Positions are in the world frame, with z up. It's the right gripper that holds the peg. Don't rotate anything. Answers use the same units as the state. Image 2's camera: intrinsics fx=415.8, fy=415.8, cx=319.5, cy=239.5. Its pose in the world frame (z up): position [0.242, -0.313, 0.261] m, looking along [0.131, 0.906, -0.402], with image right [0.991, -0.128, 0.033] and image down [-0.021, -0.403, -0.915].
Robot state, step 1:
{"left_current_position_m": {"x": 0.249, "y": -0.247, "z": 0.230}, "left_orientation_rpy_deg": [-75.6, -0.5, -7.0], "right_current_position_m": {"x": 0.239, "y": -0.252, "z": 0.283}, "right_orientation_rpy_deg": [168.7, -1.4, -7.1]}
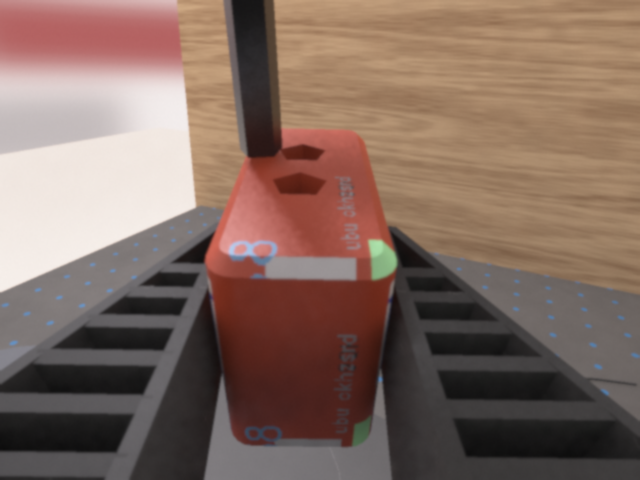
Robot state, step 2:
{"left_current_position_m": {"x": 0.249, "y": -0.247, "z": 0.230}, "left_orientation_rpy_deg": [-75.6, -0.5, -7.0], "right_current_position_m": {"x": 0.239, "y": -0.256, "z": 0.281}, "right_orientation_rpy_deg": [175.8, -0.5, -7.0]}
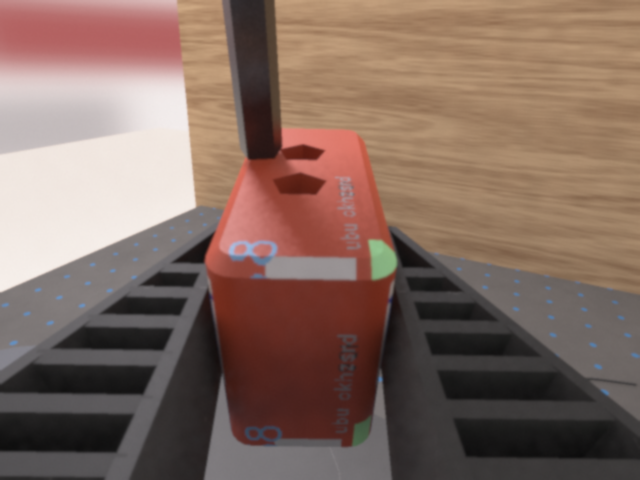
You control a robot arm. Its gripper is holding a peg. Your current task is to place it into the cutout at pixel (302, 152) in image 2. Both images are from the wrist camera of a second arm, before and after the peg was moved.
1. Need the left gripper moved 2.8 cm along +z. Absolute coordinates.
{"x": 0.249, "y": -0.247, "z": 0.258}
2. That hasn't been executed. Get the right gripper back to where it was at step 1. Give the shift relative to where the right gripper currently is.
{"x": 0.000, "y": 0.004, "z": 0.002}
